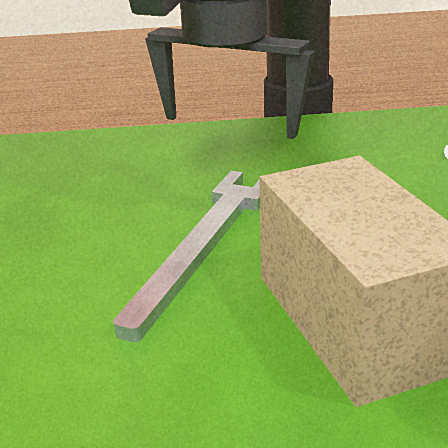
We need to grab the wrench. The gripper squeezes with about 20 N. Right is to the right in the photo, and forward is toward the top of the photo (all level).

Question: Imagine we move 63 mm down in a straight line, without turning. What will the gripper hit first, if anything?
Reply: Nothing
